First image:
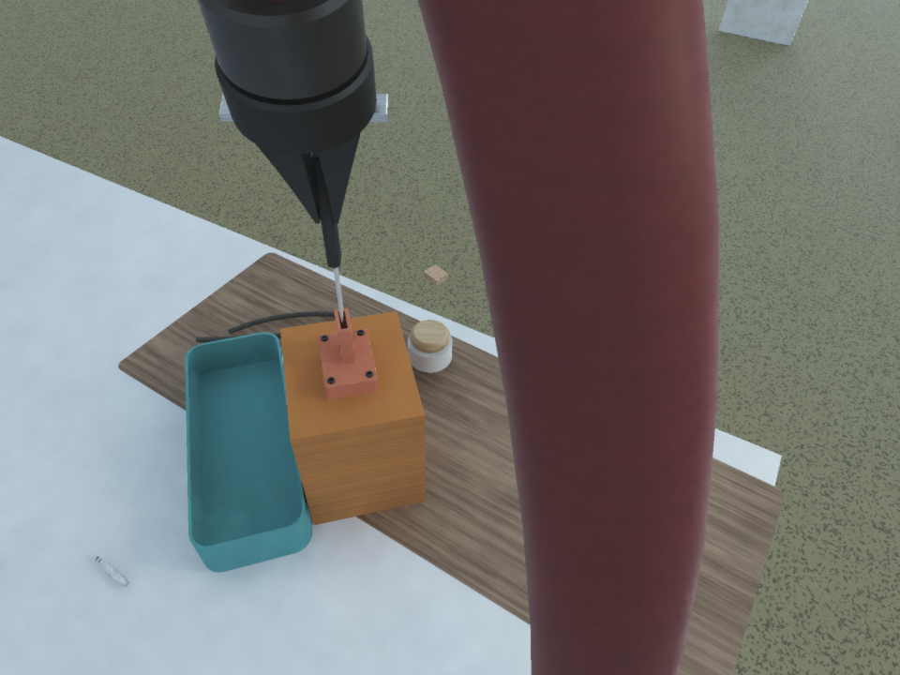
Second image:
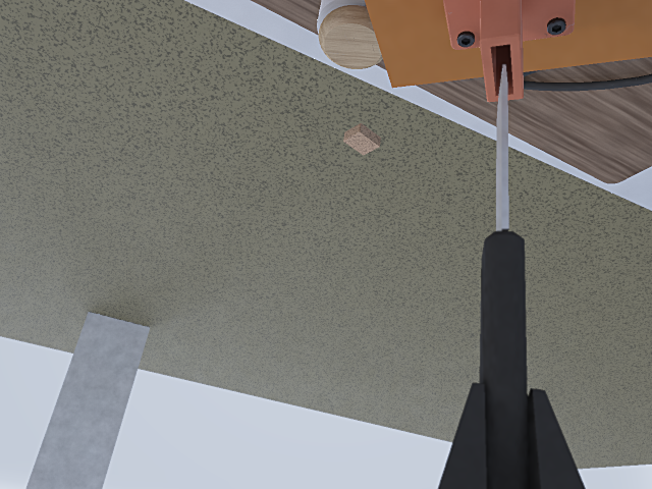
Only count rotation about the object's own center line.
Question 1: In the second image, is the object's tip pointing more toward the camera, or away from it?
away
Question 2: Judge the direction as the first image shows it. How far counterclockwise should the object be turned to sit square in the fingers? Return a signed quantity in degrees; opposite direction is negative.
-3
